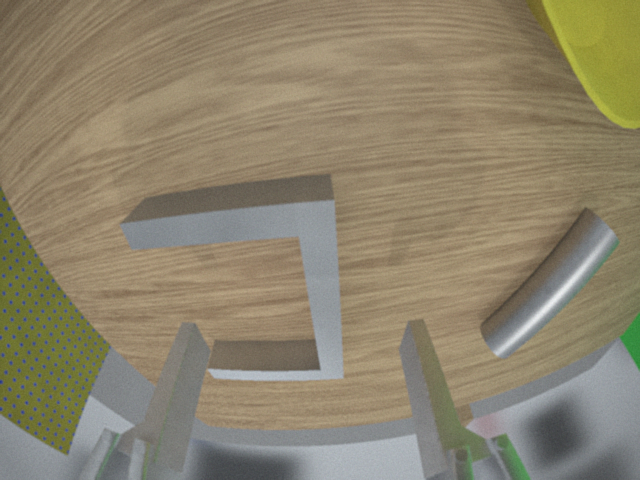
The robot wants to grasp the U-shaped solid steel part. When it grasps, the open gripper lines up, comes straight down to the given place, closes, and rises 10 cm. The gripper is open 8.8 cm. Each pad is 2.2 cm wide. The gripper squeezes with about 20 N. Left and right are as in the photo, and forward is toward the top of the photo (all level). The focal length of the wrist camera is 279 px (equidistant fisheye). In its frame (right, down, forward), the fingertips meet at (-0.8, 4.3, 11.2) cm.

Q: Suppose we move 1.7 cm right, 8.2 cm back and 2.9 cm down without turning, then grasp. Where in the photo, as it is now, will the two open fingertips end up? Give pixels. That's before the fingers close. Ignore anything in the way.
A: (270, 370) and (391, 366)

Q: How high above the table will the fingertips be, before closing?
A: 1.5 cm

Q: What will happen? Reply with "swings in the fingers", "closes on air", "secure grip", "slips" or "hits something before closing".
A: hits something before closing

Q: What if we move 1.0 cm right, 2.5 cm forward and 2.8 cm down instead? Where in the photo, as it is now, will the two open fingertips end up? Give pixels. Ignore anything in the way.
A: (227, 256) and (421, 250)

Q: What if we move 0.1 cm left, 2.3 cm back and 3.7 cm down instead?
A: (228, 310) and (378, 307)

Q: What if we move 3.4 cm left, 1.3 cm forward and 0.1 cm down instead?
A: (133, 311) and (325, 318)

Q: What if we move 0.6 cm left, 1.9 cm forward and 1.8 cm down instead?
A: (190, 280) and (388, 276)
